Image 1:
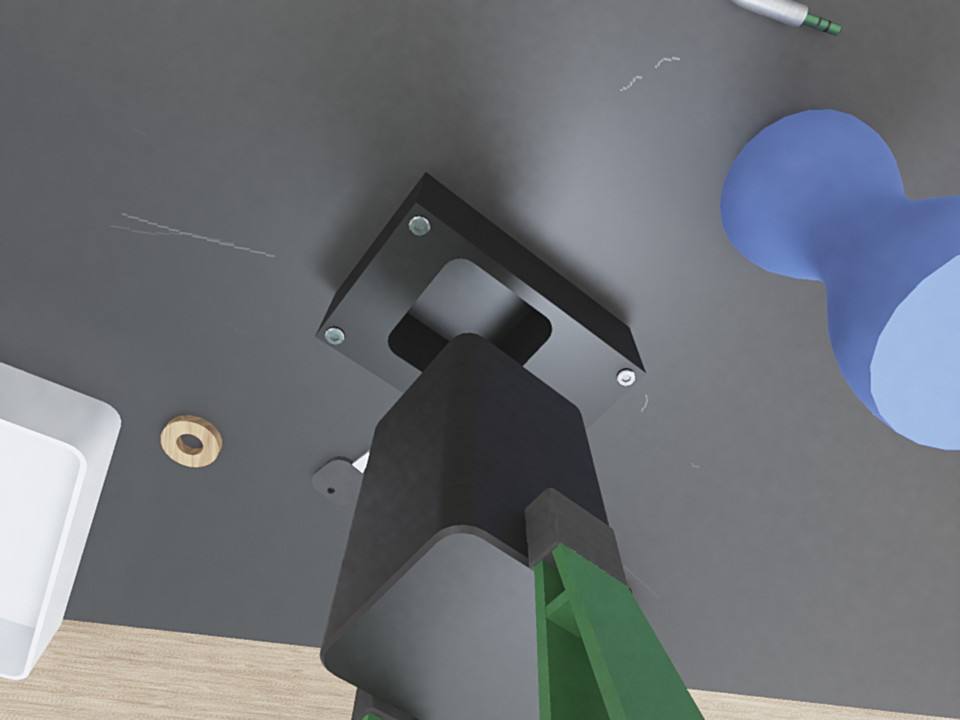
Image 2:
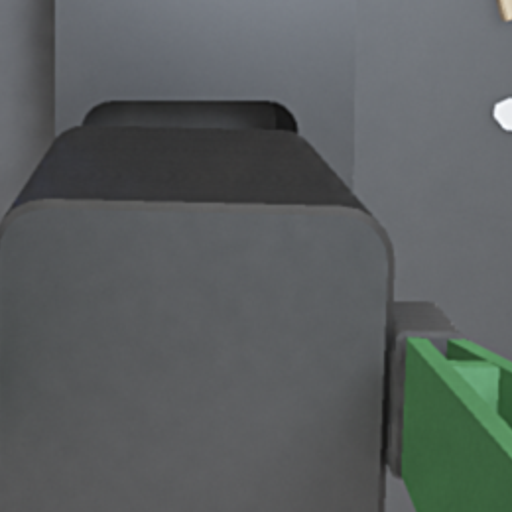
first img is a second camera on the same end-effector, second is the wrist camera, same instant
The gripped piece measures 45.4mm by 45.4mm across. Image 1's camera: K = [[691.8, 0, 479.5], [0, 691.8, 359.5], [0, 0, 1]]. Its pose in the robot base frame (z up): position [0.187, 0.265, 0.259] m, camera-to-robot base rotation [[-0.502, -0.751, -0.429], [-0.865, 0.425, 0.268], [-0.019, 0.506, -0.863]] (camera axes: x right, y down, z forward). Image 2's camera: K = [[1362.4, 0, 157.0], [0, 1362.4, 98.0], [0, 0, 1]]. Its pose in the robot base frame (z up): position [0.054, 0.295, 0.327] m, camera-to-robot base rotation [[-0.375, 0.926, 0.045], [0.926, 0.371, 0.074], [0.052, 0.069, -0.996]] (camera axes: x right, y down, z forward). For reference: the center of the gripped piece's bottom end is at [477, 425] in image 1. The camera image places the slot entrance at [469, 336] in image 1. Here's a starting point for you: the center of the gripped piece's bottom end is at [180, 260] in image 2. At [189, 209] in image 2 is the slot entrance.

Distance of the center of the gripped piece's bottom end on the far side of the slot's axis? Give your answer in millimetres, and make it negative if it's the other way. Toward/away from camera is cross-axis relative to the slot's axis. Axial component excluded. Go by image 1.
-4.7
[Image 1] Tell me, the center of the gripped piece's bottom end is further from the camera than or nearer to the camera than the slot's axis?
nearer
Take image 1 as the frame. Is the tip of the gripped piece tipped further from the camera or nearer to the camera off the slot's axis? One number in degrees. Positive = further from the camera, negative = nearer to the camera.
3
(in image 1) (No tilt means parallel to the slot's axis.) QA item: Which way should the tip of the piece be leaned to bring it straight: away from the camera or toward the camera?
The tip should be leaned 3° toward the camera.
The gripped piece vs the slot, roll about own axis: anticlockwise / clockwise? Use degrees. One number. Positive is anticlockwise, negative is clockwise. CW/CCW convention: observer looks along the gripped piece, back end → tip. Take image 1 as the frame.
-1
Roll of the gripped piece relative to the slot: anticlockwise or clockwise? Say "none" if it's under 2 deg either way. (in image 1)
none
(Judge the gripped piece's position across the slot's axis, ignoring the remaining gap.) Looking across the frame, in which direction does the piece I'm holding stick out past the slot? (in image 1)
To the right.
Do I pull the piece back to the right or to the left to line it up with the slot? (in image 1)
left
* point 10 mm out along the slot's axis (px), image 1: [468, 349]
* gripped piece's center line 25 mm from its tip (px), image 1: [477, 478]
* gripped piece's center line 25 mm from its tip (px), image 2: [182, 294]
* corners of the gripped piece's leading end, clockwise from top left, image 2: [54, 129], [312, 135], [304, 388], [49, 382]
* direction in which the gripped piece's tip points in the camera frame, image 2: [0.00, -0.09, 1.00]
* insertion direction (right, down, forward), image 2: [-0.05, -0.07, 1.00]
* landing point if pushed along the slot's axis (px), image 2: [160, 206]
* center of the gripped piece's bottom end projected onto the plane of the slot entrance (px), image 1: [481, 325]
